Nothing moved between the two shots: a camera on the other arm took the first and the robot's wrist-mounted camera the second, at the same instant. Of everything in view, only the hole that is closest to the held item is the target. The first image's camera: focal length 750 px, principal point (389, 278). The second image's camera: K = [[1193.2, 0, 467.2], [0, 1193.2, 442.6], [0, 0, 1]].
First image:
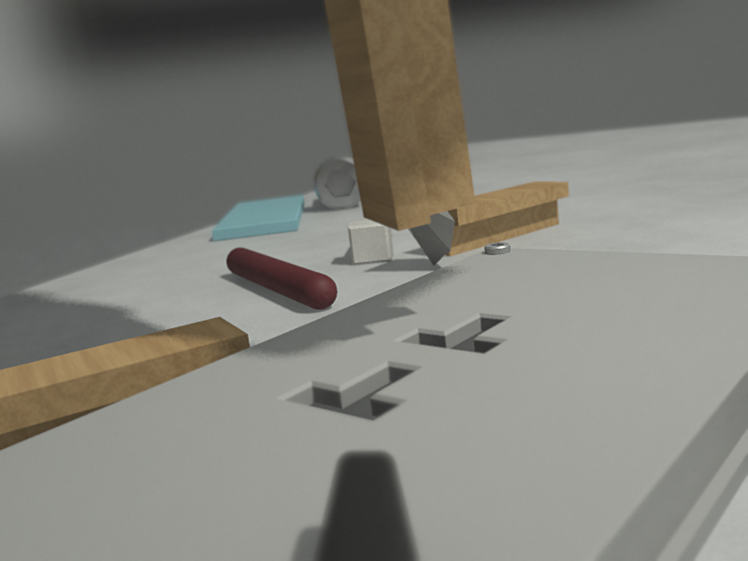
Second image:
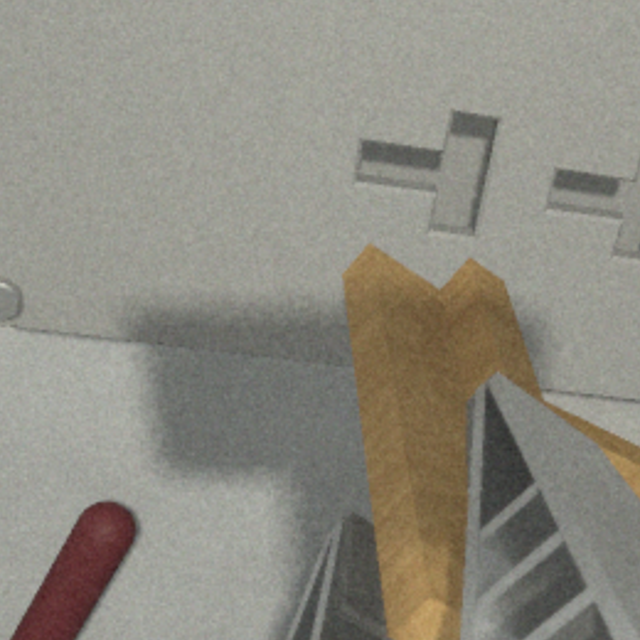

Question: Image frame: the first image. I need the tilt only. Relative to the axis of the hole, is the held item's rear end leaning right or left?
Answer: left
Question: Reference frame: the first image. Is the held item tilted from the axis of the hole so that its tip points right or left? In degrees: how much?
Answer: 2.7° right
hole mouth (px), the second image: (423, 172)
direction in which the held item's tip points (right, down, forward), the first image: [0.17, 0.95, 0.28]
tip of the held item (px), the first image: (425, 212)
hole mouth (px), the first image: (467, 329)
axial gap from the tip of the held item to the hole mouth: 21.1 mm
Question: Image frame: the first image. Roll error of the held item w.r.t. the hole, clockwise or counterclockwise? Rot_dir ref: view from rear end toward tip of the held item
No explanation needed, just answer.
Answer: clockwise
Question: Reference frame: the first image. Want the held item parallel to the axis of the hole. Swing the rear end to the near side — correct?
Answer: no
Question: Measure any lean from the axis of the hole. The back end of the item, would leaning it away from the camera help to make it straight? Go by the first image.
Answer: Yes
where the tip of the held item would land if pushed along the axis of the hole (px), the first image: (436, 323)
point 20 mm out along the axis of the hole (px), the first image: (456, 220)
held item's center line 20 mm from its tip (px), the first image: (407, 101)
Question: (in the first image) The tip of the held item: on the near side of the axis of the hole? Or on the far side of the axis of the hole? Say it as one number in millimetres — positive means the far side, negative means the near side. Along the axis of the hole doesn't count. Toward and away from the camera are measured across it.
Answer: 5.9
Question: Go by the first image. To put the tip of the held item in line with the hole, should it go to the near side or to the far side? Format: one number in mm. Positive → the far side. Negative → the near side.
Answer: -5.9
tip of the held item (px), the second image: (409, 293)
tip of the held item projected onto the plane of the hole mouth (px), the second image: (404, 220)
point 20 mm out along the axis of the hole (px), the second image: (430, 238)
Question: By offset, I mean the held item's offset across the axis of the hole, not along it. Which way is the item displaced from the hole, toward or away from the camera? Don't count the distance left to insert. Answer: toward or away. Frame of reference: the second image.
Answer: away
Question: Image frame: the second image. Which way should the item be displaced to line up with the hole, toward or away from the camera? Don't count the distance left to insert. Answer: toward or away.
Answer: toward
